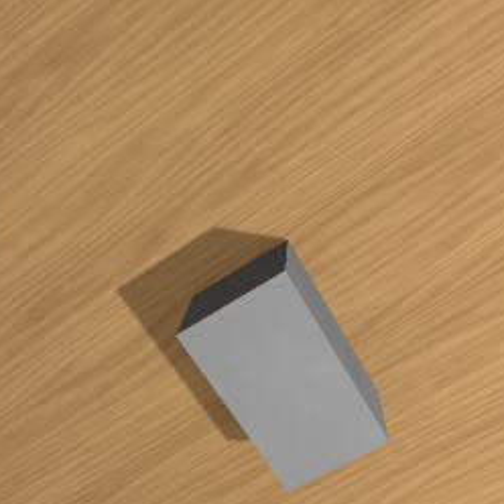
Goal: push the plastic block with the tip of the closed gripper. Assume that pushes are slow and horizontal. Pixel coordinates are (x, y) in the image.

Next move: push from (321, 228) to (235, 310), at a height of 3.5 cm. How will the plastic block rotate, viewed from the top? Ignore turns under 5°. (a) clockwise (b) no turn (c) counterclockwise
c
